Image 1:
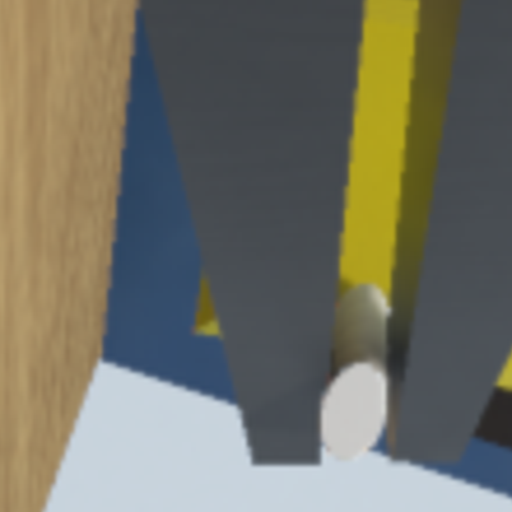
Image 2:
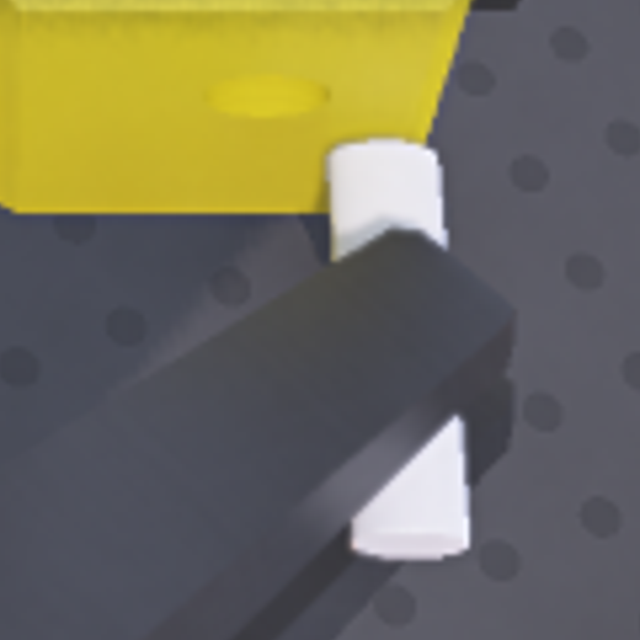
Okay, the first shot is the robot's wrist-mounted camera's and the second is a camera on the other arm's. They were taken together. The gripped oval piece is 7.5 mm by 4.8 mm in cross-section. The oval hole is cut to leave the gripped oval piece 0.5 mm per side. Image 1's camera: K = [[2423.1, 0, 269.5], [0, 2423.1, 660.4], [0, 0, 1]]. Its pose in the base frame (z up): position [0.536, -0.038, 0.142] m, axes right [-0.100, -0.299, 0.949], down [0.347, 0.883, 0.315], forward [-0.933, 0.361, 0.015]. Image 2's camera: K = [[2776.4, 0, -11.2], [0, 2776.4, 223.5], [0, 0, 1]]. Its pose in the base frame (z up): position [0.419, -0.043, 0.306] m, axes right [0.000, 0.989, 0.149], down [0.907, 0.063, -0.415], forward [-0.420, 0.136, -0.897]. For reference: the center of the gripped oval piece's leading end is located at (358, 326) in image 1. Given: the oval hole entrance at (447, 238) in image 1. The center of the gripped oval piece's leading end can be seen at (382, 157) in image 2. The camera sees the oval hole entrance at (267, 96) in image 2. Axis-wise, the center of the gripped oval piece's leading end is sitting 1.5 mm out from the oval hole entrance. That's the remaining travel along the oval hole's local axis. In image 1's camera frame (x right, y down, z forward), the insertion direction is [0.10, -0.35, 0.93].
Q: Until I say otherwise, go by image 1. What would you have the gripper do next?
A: Swing the gripped oval piece's rear end 3° to the left, pivoting on its tip. Twist it 5° anticlockwise, as seen from its rear end. Move the gripped oval piece 7.2 mm to the right and 7.3 mm toward the top of the picture. Then slide it straight in.
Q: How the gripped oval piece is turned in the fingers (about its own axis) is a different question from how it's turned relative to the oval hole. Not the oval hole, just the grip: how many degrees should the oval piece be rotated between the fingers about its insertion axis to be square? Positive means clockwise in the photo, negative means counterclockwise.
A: -14°
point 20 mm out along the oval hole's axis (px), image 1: (439, 287)
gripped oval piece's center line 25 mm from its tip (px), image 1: (353, 402)
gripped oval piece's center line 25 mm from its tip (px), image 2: (407, 501)
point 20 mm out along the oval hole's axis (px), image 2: (280, 378)
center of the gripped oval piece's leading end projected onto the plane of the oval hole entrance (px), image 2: (381, 137)
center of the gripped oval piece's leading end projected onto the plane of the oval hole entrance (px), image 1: (360, 322)
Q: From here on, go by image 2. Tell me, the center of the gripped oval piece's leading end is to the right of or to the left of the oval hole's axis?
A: right
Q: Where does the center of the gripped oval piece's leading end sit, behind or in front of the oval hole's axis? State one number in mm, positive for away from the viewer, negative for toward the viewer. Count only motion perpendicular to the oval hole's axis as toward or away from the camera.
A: 7.0
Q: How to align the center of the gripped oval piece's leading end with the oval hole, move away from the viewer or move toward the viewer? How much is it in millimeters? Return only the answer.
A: toward, 7.0 mm
